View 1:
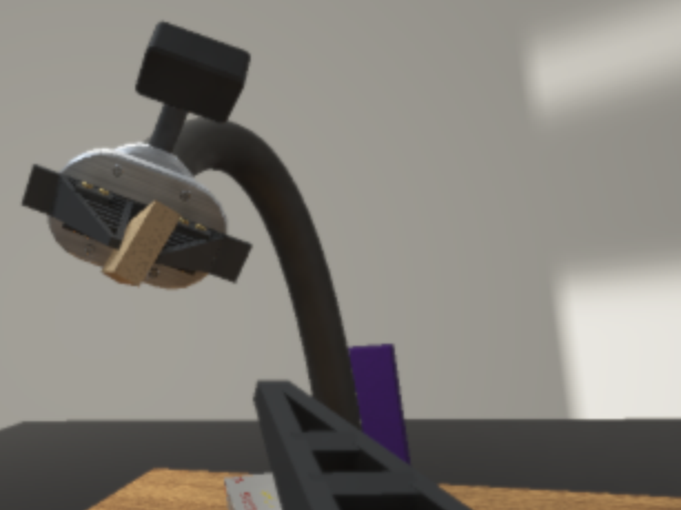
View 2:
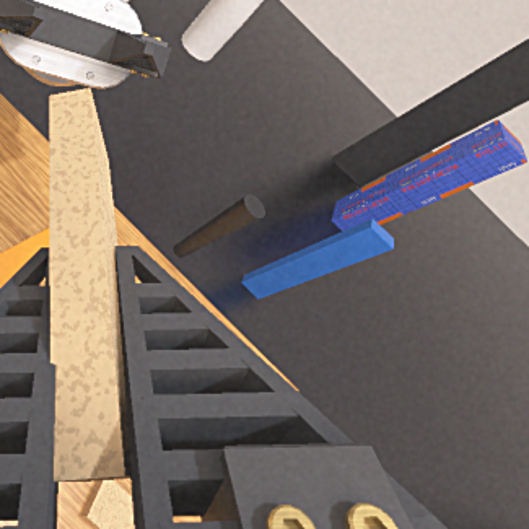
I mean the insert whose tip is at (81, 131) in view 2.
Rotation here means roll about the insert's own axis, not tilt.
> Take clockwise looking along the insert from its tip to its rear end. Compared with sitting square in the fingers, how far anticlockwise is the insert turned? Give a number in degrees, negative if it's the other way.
-11

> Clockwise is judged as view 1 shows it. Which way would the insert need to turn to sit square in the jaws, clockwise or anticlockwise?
Anticlockwise

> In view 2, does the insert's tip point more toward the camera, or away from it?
Away

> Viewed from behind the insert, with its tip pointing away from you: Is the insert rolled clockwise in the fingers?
No

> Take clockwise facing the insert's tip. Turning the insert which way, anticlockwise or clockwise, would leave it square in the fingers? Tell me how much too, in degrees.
Anticlockwise, 11°
